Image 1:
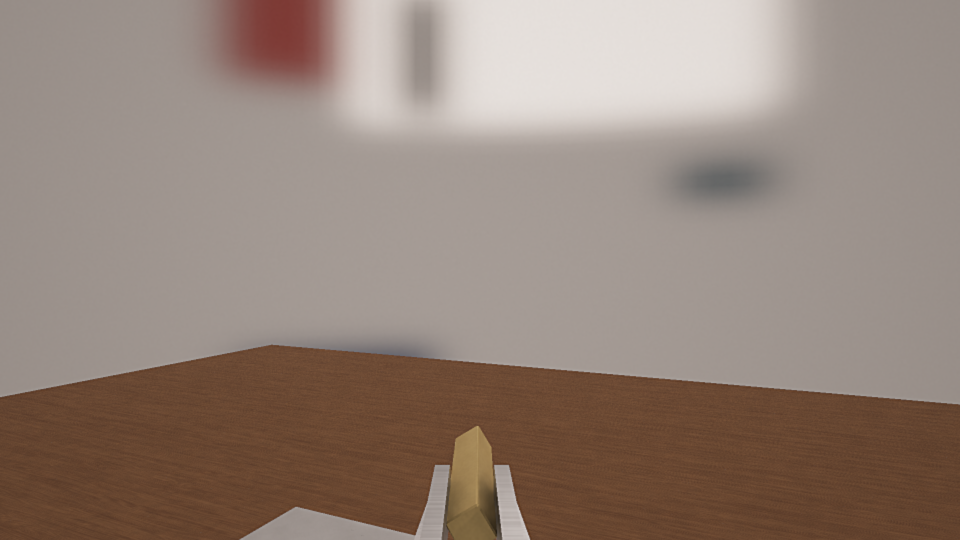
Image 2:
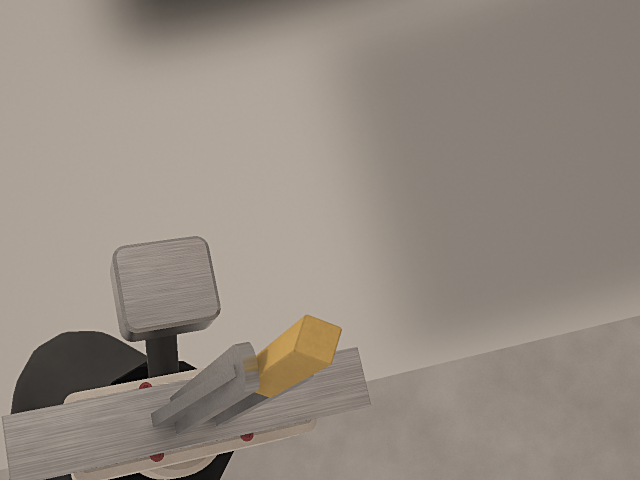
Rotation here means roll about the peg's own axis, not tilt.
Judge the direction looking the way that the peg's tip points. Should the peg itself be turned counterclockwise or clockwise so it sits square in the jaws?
Clockwise
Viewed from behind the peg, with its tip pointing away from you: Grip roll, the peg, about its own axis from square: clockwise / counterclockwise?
Counterclockwise
